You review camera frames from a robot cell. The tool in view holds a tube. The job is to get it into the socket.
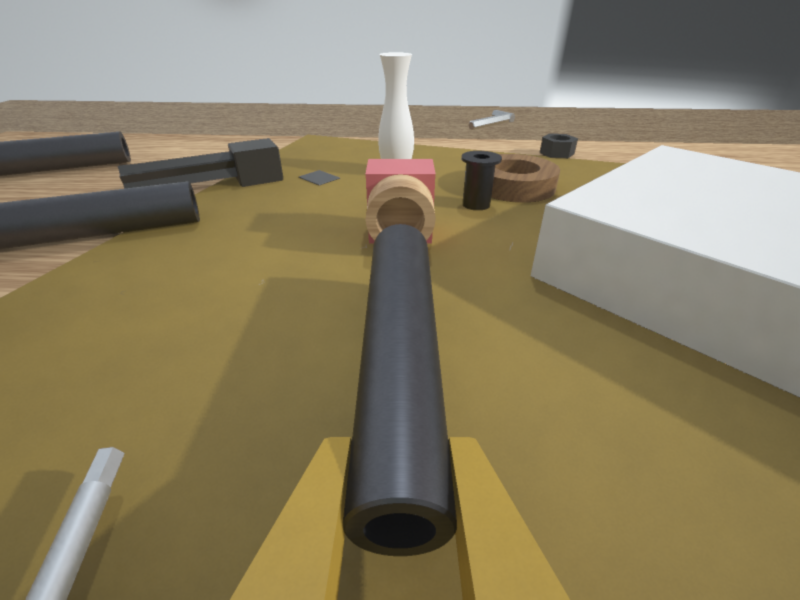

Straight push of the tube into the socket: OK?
Yes. It's lined up and straight, so slide it straight in.
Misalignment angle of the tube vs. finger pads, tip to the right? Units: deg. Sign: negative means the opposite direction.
0
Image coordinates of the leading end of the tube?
[400, 249]
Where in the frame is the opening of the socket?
[400, 220]
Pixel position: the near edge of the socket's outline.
[400, 197]
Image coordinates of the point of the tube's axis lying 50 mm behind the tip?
[400, 320]
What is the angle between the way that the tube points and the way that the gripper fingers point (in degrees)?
9°
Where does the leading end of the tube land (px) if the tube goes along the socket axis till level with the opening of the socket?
[400, 220]
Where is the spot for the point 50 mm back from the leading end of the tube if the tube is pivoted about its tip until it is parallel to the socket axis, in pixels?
[400, 321]
